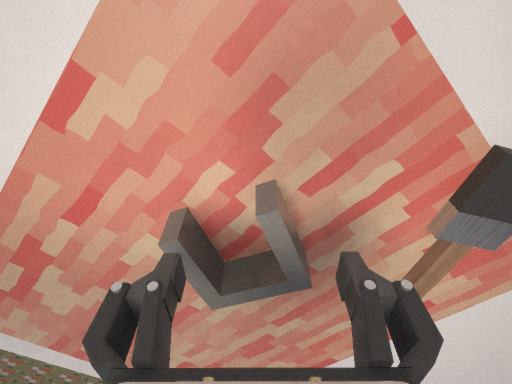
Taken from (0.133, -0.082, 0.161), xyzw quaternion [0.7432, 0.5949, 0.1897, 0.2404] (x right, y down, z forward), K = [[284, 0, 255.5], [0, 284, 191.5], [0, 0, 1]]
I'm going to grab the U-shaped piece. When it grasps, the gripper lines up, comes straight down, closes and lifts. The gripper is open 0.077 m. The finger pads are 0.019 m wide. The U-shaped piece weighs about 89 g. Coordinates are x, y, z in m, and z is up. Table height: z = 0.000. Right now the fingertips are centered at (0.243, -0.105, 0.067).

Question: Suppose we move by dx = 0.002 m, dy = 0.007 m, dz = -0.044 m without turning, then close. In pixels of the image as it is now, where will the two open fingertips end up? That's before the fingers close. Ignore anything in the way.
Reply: (209, 210) and (333, 208)

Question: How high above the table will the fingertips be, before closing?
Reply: 0.023 m

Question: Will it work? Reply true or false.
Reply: true
